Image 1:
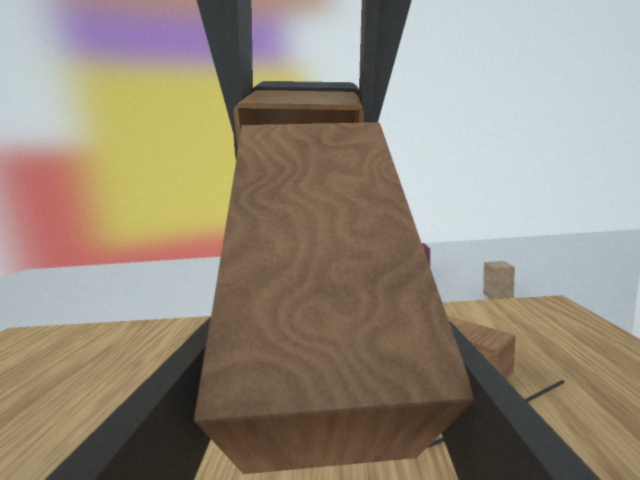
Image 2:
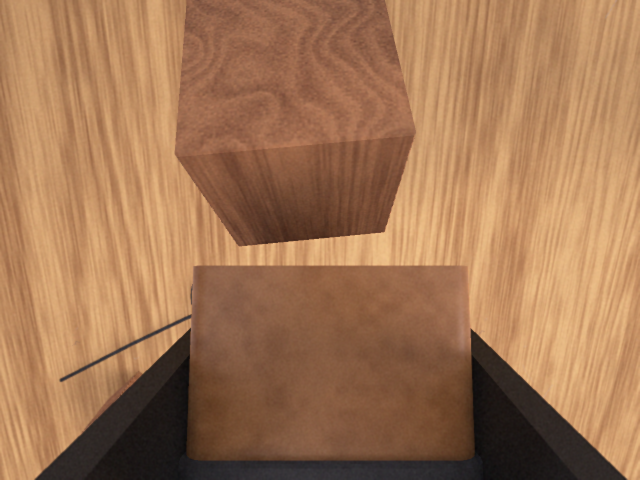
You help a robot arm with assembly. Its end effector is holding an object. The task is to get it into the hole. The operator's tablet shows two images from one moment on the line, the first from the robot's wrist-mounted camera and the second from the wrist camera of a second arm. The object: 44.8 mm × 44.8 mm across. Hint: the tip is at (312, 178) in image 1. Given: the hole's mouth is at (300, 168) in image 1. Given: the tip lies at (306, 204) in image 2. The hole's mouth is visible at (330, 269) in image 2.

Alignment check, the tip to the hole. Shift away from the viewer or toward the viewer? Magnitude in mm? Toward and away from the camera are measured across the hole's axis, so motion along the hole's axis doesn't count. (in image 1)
Away, 2.7 mm
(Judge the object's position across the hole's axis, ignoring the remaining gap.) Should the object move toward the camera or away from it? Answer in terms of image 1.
away
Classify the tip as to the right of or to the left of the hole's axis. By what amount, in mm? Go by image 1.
Right, 5.5 mm
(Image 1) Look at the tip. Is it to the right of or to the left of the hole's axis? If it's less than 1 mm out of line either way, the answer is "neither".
Right
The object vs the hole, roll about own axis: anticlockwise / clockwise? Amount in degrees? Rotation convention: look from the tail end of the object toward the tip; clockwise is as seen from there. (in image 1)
0.0°
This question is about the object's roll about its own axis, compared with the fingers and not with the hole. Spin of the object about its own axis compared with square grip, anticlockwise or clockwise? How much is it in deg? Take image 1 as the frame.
Clockwise, 0.8°
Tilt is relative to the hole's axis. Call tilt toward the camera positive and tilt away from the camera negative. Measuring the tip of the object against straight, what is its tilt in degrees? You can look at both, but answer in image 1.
+14.9°
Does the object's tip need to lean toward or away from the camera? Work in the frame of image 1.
It needs to lean away from the camera.
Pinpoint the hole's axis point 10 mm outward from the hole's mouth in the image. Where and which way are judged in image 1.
(298, 176)
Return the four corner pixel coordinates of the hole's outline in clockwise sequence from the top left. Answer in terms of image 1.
(237, 108), (359, 110), (353, 218), (250, 216)
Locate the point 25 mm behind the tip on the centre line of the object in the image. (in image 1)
(316, 226)
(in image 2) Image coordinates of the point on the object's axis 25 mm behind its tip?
(299, 122)
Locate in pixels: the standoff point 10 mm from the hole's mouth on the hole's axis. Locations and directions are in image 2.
(330, 229)
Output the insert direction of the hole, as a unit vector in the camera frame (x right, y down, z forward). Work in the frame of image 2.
[0.00, 1.00, -0.09]
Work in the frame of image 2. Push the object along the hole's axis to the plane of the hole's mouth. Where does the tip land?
(305, 269)
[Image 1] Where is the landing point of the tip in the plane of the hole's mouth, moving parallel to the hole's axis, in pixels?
(314, 164)
